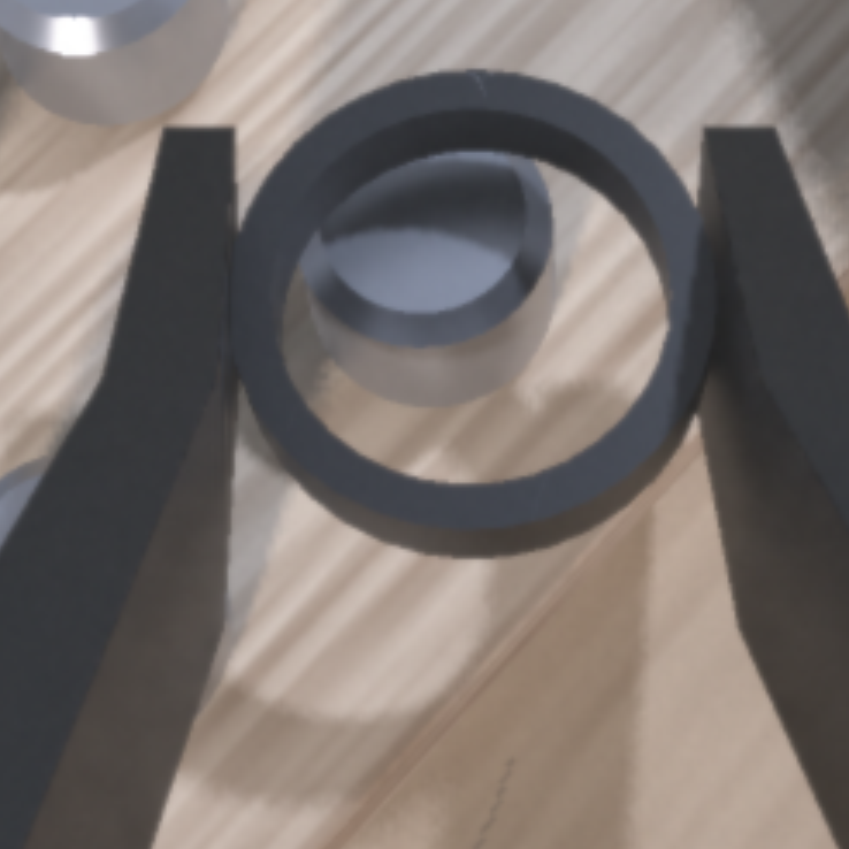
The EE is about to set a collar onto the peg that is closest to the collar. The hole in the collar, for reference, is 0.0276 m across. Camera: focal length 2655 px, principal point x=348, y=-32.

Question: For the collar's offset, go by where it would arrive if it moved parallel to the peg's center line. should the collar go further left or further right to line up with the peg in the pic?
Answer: further left
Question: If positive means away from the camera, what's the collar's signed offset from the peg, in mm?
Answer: -11.1 mm
